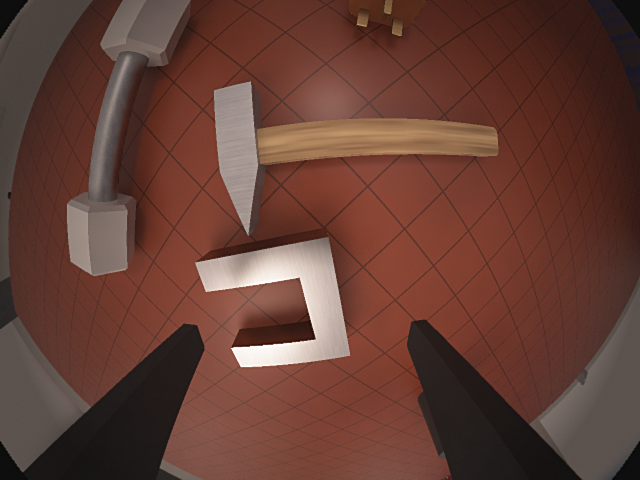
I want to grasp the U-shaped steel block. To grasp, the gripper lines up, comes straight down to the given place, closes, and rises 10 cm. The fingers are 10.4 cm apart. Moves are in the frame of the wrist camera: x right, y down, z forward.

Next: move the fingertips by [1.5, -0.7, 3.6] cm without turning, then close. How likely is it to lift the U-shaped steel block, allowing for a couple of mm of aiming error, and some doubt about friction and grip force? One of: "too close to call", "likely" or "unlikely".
too close to call

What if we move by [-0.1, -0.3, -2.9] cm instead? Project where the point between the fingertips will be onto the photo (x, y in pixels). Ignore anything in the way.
[291, 365]

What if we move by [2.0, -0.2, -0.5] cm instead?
[344, 342]

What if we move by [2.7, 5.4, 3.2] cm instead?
[347, 391]

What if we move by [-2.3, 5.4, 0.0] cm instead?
[262, 419]

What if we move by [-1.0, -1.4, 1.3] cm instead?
[284, 305]

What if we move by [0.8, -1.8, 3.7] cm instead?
[319, 288]

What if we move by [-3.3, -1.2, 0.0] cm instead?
[232, 313]
